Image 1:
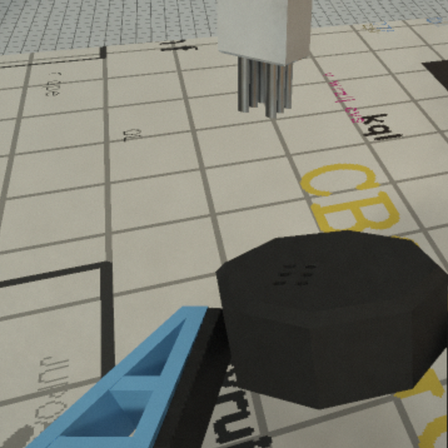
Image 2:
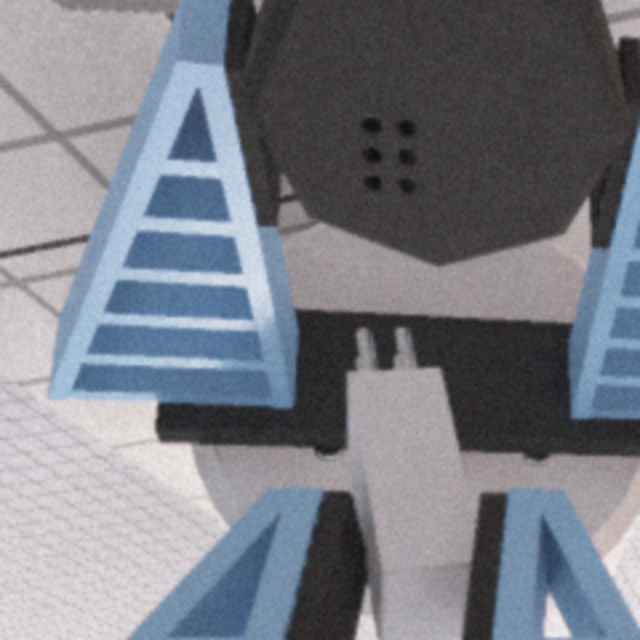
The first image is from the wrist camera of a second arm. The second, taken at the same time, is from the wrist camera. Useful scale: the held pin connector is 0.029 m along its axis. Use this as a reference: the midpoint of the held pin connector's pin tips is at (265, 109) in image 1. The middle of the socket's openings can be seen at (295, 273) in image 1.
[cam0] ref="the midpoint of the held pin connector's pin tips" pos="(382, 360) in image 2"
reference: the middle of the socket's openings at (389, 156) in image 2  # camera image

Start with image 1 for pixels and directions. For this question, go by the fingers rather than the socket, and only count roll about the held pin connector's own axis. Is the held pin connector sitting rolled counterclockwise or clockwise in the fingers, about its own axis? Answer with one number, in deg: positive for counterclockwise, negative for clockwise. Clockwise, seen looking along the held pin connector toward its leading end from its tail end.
-11.3
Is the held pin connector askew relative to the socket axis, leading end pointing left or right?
left
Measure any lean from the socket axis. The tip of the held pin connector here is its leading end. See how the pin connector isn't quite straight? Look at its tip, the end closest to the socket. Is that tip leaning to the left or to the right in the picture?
Left
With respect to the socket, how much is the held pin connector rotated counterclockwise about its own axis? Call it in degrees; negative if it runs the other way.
-2.7
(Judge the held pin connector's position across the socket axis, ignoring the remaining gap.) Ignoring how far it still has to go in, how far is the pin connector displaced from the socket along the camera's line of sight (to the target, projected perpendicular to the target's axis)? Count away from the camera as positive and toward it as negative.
-4.8 mm
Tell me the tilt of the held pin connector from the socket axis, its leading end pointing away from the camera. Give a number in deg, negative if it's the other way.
+5.1
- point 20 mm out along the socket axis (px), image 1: (279, 148)
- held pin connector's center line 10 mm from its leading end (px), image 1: (267, 26)
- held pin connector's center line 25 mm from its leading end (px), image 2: (423, 572)
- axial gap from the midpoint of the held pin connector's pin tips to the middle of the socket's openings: 26.0 mm
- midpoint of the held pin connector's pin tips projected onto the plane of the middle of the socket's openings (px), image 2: (391, 196)
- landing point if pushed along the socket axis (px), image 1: (289, 286)
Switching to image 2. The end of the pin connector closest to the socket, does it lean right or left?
It leans left.
